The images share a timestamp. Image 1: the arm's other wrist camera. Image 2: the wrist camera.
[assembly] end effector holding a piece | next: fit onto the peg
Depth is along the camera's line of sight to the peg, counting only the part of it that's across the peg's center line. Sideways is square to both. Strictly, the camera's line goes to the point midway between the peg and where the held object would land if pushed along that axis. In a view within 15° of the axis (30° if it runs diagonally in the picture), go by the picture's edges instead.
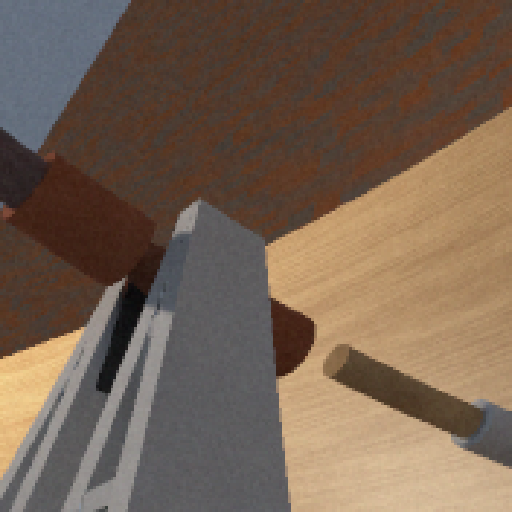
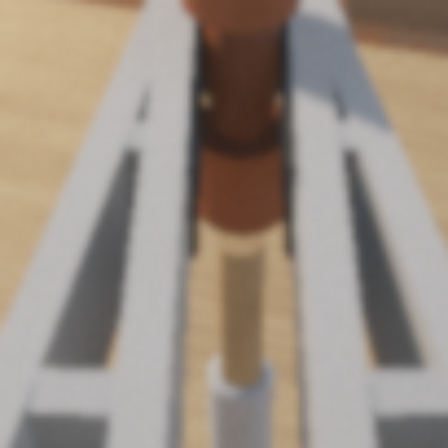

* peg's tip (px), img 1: (335, 360)
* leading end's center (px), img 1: (292, 348)
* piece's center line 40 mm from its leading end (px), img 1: (36, 190)
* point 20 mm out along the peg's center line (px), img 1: (215, 294)
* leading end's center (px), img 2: (242, 204)
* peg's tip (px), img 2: (240, 237)
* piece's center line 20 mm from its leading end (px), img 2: (241, 51)
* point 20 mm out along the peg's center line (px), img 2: (240, 96)
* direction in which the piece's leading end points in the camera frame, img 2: [0.00, 0.85, 0.53]
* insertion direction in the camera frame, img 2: [0.00, 0.85, 0.53]
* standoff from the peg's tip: 7.3 mm
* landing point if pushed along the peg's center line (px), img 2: (242, 252)
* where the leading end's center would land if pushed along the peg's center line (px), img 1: (335, 371)

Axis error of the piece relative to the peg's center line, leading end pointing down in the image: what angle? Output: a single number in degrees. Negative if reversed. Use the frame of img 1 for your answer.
0

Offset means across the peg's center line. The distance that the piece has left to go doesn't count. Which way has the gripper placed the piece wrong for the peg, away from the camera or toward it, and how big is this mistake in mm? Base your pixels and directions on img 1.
Toward the camera, 1.7 mm.

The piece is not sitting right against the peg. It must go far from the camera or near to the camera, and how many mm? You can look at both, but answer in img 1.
Far from the camera, by 1.7 mm.
